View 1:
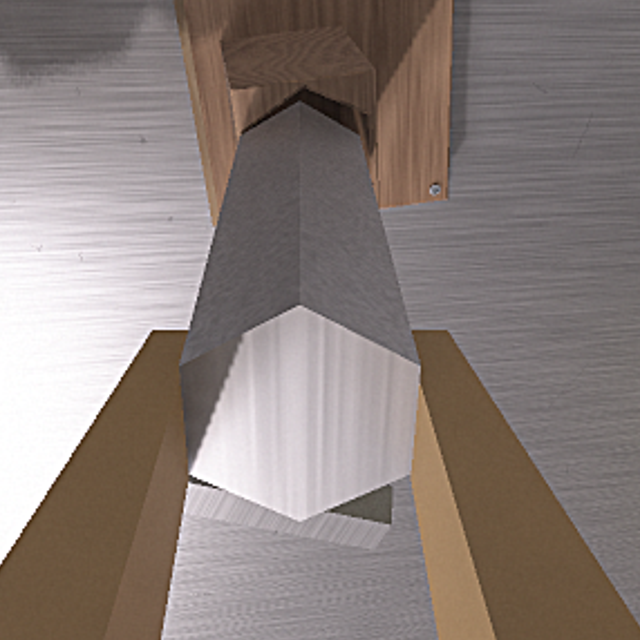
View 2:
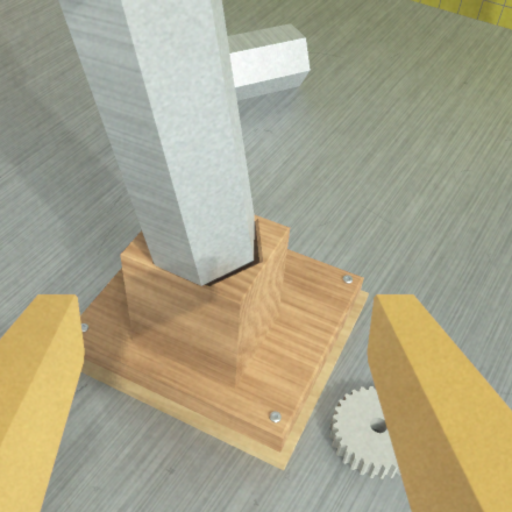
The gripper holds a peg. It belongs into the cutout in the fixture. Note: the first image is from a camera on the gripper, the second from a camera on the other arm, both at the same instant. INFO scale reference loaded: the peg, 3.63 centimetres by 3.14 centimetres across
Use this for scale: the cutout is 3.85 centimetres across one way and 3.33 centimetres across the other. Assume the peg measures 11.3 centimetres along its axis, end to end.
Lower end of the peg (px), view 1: x=299, y=169
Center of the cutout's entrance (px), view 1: x=310, y=158
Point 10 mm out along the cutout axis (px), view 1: x=316, y=173
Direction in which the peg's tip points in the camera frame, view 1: [0.00, -0.48, 0.88]
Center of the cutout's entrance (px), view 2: x=207, y=239
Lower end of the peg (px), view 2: x=205, y=240
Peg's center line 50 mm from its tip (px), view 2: x=174, y=115
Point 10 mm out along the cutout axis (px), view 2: x=207, y=217
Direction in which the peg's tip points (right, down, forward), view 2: [0.14, 0.60, 0.79]
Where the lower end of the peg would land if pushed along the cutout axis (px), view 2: x=205, y=247
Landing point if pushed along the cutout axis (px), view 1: x=298, y=164

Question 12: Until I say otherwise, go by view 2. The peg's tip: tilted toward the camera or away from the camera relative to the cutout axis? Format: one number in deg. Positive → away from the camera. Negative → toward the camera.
4

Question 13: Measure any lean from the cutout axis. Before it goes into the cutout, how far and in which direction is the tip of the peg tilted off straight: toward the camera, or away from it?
4° away from the camera

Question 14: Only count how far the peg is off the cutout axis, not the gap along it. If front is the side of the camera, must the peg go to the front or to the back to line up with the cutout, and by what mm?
To the back, 3.6 mm.

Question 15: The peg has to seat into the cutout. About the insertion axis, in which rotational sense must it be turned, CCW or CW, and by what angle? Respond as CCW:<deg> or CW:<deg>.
CCW:5

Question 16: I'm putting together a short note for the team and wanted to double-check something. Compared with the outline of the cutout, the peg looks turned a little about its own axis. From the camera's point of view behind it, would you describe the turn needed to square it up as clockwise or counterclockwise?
Counterclockwise

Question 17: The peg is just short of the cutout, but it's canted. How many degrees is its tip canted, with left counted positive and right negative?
-9°

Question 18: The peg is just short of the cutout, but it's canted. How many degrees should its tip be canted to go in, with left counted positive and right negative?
+9°

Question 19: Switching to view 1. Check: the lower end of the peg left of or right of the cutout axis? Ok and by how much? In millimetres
Left, 3.6 mm

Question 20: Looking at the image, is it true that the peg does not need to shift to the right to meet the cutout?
No
